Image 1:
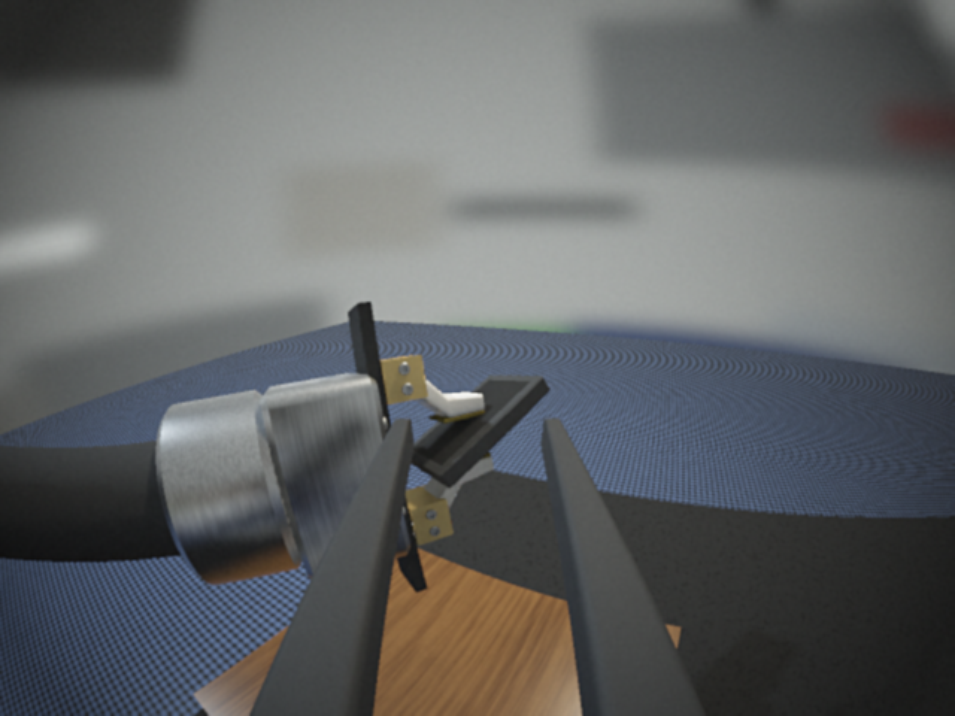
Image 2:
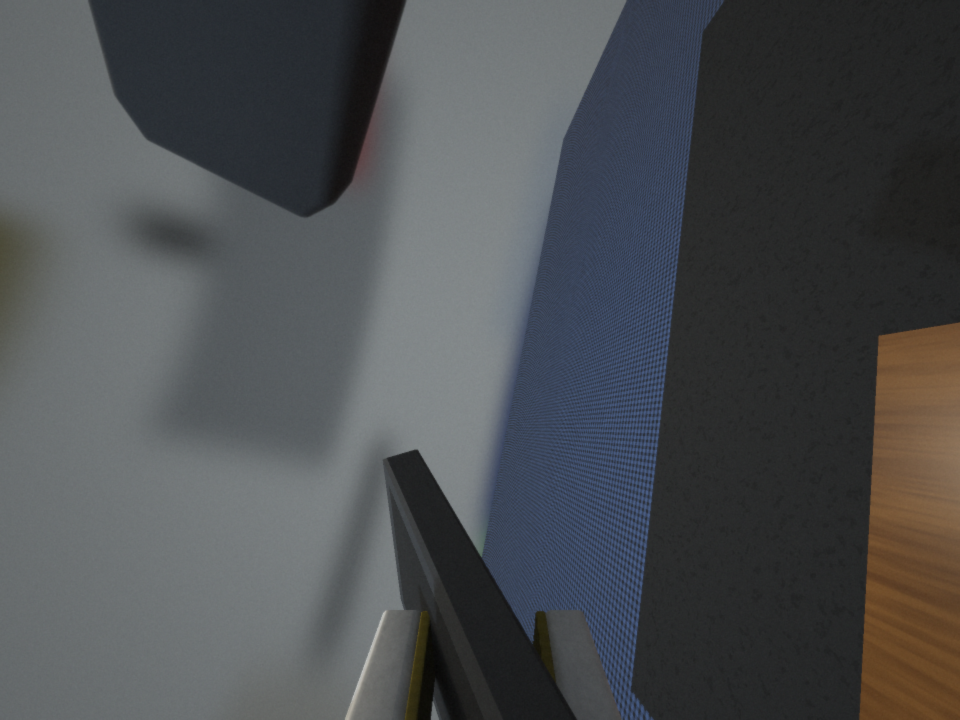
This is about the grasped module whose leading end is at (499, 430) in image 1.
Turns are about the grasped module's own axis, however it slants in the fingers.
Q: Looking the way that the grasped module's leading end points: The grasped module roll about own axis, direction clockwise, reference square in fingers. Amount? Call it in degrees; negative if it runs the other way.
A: +28
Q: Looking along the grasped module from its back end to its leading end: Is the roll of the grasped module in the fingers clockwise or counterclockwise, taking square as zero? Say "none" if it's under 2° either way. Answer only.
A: clockwise
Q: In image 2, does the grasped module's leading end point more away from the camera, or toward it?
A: toward
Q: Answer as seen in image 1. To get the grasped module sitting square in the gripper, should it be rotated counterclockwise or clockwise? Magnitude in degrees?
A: clockwise, 28°
